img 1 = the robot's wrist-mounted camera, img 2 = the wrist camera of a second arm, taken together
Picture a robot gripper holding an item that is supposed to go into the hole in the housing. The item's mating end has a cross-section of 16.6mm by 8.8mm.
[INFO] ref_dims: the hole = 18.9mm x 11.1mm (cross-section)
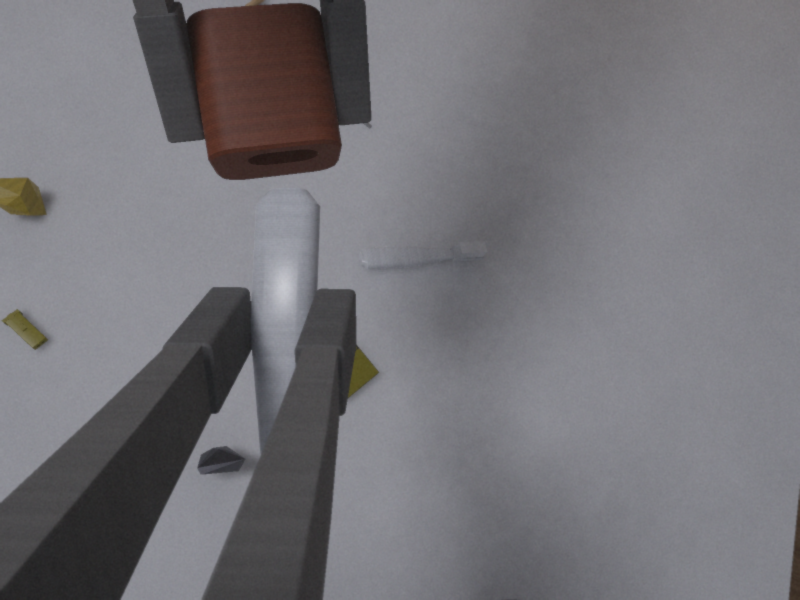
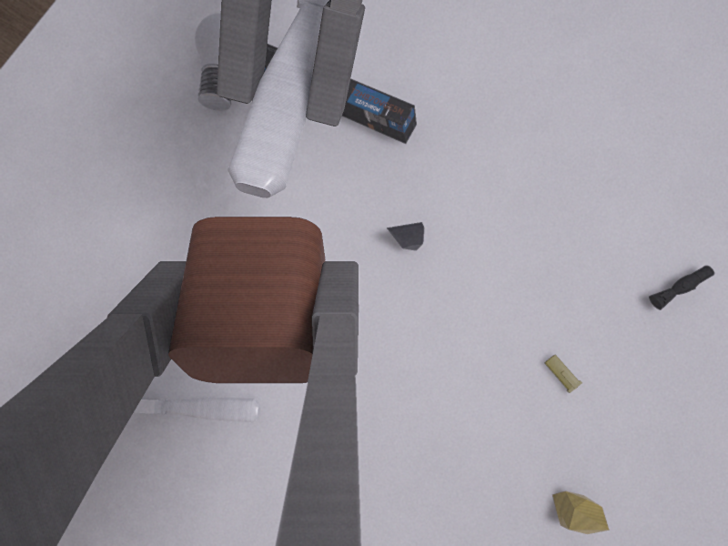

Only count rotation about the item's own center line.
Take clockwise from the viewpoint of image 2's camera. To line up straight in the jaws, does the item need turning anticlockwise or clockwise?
anticlockwise

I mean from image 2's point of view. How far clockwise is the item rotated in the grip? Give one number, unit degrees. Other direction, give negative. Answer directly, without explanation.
3
